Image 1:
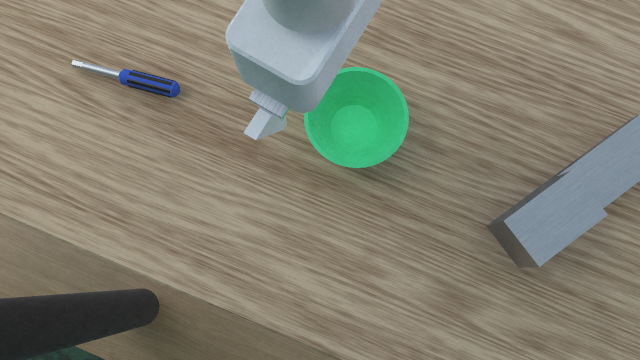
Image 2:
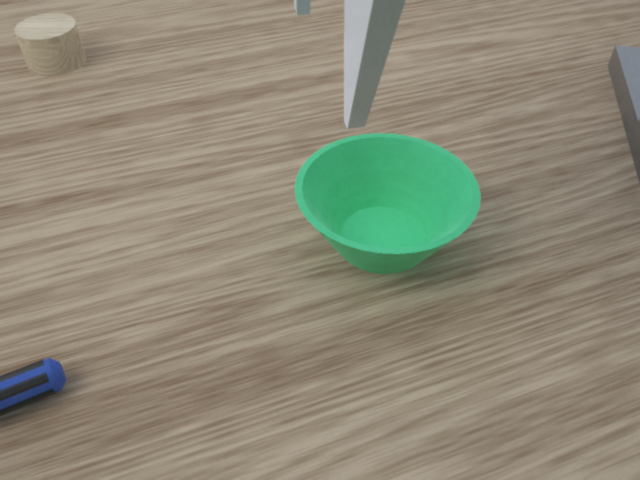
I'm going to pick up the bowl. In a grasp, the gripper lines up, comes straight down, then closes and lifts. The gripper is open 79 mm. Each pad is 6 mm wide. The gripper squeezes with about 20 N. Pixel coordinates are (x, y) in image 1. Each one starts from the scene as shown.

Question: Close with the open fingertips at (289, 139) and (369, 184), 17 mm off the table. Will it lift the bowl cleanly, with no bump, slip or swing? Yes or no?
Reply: No

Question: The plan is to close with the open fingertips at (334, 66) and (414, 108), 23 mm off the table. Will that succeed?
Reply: No

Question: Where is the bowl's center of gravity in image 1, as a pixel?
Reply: (354, 123)
